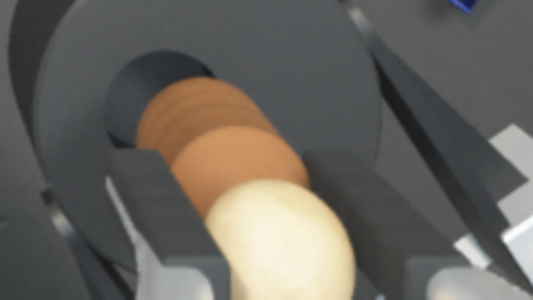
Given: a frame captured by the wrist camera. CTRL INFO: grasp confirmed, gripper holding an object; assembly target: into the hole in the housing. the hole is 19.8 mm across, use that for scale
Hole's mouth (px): (165, 112)
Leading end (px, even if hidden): (201, 141)
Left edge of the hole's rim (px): (103, 112)
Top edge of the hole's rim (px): (165, 50)
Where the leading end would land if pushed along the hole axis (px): (180, 112)
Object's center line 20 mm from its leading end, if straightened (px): (245, 201)

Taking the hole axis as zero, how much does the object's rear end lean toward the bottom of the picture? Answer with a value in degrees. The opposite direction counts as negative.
0

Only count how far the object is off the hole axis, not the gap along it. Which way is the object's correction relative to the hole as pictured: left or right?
Left

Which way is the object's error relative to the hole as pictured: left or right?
Right

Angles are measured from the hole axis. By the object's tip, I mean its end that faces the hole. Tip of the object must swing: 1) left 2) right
1

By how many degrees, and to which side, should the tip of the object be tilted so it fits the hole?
2° to the left
